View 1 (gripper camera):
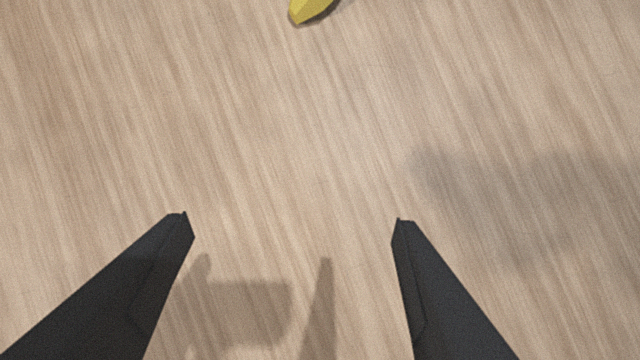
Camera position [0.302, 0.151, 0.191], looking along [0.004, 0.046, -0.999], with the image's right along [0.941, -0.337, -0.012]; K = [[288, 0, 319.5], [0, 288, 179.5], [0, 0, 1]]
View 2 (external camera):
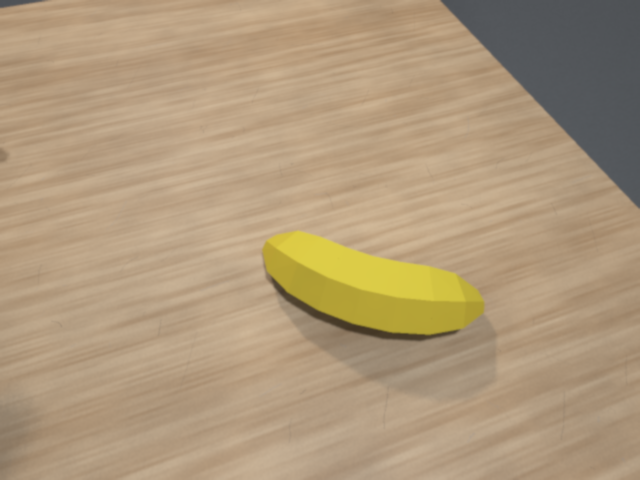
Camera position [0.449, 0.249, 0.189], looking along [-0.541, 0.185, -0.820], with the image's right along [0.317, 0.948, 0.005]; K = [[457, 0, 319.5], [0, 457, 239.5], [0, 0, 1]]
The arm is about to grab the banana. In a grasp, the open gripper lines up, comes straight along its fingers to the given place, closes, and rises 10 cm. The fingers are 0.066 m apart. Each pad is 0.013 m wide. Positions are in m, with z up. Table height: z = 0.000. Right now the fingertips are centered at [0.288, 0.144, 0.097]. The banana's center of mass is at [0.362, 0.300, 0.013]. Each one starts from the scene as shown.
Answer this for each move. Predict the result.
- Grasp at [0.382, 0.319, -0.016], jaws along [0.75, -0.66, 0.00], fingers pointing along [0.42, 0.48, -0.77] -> A finger hits the table on the way in.
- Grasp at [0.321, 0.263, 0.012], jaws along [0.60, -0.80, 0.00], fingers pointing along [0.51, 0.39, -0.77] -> The fingers miss it, and close on air.
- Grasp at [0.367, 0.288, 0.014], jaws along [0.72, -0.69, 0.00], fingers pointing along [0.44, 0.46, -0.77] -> It's held firmly, and lifts cleanly.
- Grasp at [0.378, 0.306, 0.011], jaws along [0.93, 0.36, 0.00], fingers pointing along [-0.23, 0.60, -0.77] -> A finger hits the banana on the way in.
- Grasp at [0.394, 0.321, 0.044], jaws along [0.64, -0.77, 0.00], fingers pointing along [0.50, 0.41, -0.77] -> The fingers miss it, and close on air.
